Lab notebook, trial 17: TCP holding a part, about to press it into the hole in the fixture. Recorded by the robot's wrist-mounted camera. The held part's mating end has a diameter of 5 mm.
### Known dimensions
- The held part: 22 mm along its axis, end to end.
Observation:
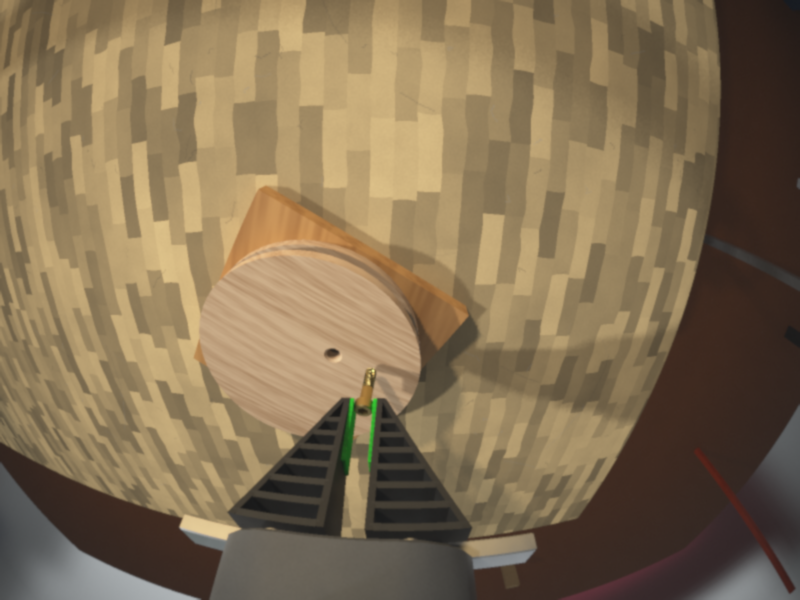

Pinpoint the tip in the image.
(371, 371)
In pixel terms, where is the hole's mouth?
(333, 355)
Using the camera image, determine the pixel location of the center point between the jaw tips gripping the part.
(364, 406)
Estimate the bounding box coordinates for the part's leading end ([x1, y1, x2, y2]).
[365, 367, 376, 375]
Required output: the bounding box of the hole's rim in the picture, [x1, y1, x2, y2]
[326, 349, 339, 360]
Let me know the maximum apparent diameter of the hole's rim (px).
14 px
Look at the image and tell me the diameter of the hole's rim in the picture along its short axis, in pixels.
11 px
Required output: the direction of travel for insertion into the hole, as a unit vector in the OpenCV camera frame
[0.00, -0.46, 0.89]
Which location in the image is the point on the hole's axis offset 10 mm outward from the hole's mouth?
(329, 369)
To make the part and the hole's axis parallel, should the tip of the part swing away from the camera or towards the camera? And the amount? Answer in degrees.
away, 8°
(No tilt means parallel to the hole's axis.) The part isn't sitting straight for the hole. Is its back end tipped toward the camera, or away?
Away
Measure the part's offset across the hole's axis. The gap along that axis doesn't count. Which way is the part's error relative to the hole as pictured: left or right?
Right
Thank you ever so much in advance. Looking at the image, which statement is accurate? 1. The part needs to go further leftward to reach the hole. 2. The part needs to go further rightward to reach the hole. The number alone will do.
1
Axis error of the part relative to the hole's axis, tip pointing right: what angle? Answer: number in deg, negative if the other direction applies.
4
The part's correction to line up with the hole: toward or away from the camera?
Toward
